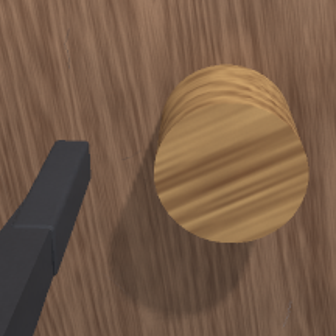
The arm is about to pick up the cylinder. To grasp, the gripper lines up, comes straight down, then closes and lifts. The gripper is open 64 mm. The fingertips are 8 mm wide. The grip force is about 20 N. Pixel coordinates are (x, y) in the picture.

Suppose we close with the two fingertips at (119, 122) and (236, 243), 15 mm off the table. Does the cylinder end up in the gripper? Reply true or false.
false
